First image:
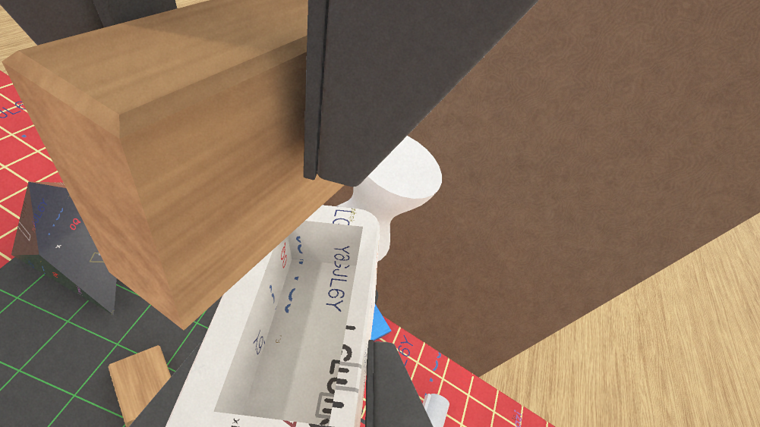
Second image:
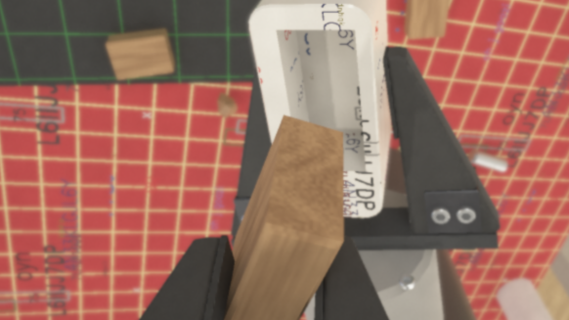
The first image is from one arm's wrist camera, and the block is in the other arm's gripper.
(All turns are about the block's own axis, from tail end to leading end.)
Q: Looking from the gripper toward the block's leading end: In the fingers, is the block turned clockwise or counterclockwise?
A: Clockwise
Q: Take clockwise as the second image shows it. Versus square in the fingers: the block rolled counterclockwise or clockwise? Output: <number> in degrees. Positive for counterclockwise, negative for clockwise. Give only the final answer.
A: -21.4
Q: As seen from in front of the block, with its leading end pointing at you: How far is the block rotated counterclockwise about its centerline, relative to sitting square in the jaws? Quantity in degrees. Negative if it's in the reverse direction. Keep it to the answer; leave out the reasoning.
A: 21.4
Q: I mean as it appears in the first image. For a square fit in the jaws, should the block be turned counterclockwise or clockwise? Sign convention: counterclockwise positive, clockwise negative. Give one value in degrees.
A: 21.4
